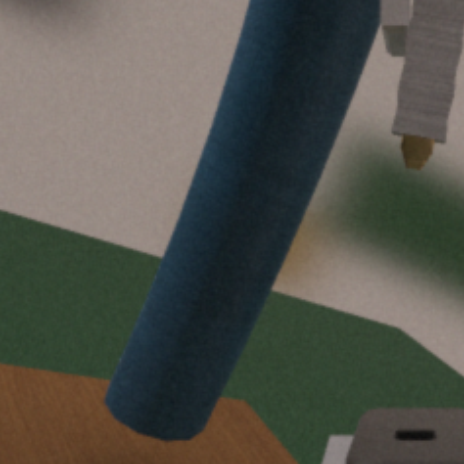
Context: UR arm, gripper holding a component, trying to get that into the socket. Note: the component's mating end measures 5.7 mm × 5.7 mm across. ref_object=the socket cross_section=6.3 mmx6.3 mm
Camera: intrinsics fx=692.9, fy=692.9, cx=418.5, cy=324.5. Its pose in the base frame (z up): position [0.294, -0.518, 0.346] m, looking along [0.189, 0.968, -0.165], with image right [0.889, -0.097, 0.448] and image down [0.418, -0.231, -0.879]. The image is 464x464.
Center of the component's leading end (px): (413, 169)
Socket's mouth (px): (415, 434)
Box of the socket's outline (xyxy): [396, 429, 434, 439]
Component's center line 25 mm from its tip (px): (438, 20)
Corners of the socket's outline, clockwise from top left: (397, 429), (433, 429), (434, 439), (396, 439)
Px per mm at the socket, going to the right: 5.9
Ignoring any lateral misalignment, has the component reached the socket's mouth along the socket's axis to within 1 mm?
No
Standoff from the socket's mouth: 45.5 mm
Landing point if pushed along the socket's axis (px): (413, 420)
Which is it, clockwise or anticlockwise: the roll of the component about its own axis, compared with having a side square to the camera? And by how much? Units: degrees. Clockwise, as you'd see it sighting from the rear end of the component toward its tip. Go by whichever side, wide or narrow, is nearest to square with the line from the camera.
Can't tell exactly from this view: probably between 14.0° clockwise and 15.0° anticlockwise. I'd look again from closer, or from another side.
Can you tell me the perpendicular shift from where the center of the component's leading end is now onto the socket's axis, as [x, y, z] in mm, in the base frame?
[-1.1, -10.1, 0.9]
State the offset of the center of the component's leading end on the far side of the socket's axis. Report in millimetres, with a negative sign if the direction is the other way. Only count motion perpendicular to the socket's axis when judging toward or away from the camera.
10.2
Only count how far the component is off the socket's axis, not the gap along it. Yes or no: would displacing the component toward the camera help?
Yes
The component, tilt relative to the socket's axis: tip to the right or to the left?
Left
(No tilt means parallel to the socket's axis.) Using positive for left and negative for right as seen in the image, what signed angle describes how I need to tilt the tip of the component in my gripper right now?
-9.9°
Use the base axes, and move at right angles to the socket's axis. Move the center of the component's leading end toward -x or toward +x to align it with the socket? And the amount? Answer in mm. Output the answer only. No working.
-x, 1.1 mm
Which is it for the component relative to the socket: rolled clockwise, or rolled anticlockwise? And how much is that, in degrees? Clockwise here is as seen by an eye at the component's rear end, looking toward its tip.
Unclear from this view: probably between 14.0° clockwise and 15.0° anticlockwise. I'd look again from closer, or from another side.
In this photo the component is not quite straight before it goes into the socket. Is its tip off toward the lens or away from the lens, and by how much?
Away from the lens, 5.7°
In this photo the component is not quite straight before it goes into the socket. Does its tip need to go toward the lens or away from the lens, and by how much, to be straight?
Toward the lens, 5.7°
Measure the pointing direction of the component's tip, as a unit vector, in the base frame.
[0.29, -0.01, -0.96]
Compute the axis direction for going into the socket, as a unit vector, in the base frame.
[0.44, -0.13, -0.89]
